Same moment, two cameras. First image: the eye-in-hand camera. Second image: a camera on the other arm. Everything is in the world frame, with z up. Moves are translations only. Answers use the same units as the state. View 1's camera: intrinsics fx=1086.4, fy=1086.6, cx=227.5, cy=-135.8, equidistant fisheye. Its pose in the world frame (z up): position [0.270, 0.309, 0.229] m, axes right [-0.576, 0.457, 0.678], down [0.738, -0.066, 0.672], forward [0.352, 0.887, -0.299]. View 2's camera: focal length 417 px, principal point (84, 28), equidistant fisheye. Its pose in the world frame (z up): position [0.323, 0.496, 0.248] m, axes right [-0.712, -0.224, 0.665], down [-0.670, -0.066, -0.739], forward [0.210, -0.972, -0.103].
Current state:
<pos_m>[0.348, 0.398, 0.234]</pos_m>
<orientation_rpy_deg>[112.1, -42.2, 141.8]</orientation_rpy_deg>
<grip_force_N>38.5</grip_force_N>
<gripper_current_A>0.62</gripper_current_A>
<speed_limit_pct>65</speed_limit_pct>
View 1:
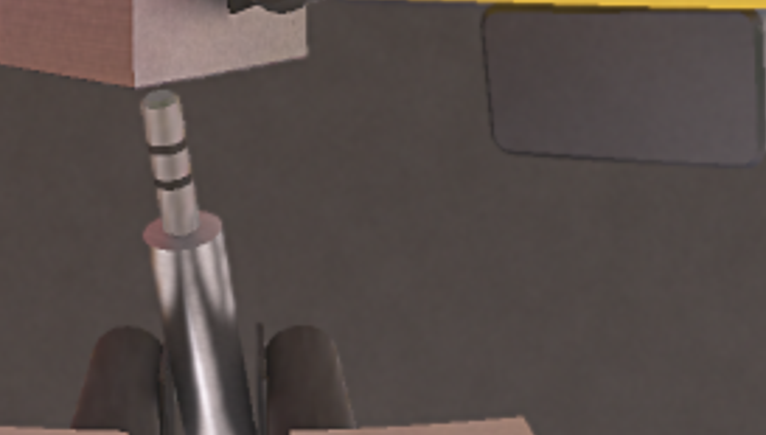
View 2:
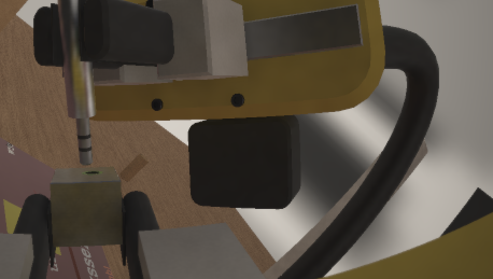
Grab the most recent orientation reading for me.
[112.1, -42.2, 141.8]

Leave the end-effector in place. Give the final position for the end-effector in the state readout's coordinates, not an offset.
[0.348, 0.398, 0.234]
